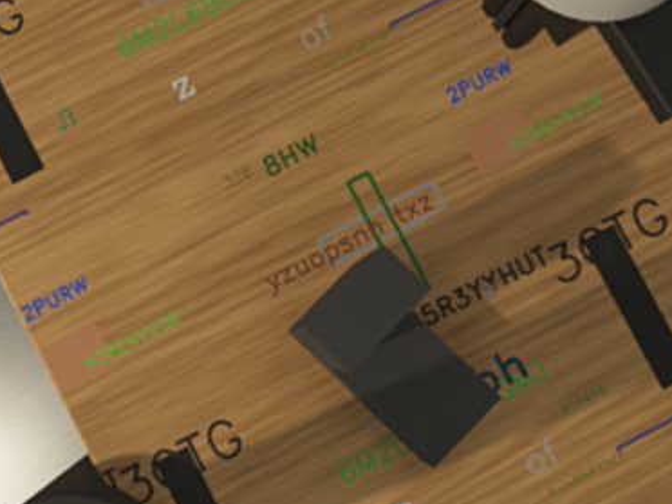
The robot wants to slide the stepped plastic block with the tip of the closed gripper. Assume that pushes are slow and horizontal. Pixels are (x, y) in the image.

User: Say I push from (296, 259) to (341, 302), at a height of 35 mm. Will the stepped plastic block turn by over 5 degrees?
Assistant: No
